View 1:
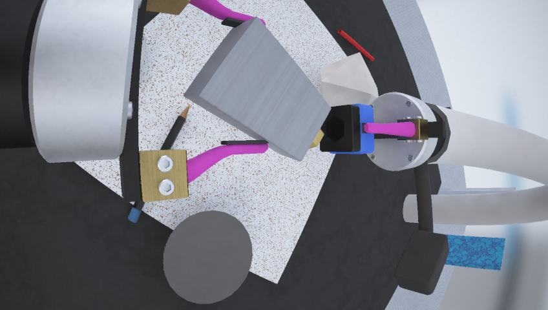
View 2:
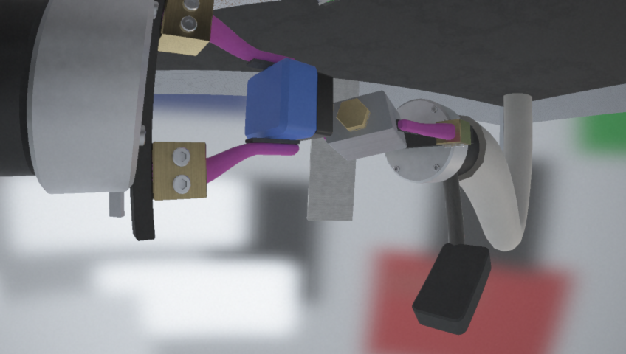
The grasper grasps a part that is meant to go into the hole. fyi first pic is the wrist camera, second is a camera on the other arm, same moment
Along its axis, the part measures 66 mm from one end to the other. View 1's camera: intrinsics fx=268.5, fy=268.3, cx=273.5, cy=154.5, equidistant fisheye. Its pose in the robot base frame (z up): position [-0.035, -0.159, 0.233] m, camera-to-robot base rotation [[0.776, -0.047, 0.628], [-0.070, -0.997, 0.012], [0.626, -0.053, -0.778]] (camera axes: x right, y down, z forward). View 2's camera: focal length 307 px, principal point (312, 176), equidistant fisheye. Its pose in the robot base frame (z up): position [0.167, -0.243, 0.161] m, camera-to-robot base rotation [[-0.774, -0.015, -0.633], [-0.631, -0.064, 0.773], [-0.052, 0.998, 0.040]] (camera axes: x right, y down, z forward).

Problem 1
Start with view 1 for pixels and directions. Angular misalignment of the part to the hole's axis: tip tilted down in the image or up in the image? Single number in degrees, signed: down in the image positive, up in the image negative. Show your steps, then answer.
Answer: Tip at (312, 138)
50 mm back along its center line: (245, 79)
If it were straight, that would be at (231, 139)
The difference has a component of 61.5 px up in the image
At about 2.36 px/mm, that's 61.5 / 2.36 = 26.1 mm
Its rear end leans asin(26.1 / 50) = 31° that way, so its tip points down in the image
Answer: 31

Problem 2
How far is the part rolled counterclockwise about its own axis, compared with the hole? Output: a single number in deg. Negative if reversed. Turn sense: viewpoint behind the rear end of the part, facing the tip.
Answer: -12

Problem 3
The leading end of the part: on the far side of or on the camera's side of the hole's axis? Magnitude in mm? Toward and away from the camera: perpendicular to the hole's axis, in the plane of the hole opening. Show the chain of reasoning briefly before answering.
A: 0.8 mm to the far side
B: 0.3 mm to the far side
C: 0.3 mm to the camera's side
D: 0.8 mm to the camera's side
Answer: View 1: tip at (312, 138), hole at (335, 128)
View 2: tip at (351, 113), hole at (311, 110)
Let g be the gap along the axis, d the offset away from view 1's camera, and s the offset downward in view 1
s ≈ 5.5 mm
In view 1 it looks 11.5 mm out along the axis: 0.6 g + 0.8 d - 0.02 s = 11.5
In view 2 it looks 17.4 mm out along the axis: 0.79 g - 0.21 d + 0.57 s = 17.4
Solving: g = 18.3 mm, d = 0.8 mm
Answer: A

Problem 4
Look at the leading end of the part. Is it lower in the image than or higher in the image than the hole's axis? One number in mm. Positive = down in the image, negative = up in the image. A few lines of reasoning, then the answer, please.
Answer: Tip at (312, 138), hole at (335, 128)
Gap along the axis ≈ 18.2 mm
Pushed straight in, it lands at (333, 138)
Its miss has a component of 9.6 px down in the image
Scale that way ≈ 1.73 px/mm
Offset = 9.6 / 1.73 = 5.5 mm
Answer: 5.5
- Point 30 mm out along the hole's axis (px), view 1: (298, 127)
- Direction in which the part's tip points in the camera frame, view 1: [0.66, 0.48, 0.57]
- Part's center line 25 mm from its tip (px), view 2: (361, 124)
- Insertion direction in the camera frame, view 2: [-0.77, -0.03, -0.63]
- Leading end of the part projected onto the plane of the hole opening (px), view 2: (320, 105)
